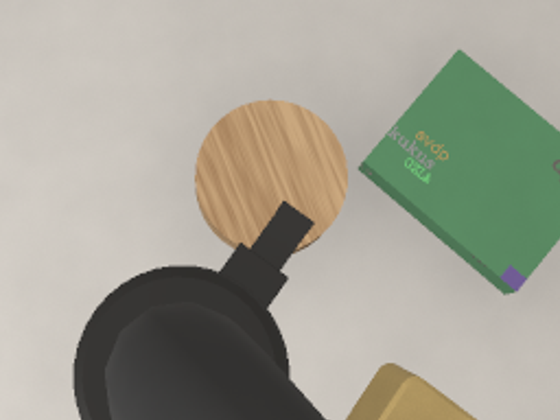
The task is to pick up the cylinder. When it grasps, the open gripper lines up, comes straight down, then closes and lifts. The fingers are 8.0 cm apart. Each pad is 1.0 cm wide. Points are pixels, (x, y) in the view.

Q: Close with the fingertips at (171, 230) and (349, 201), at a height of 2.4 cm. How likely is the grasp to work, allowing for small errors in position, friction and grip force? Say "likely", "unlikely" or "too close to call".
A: too close to call
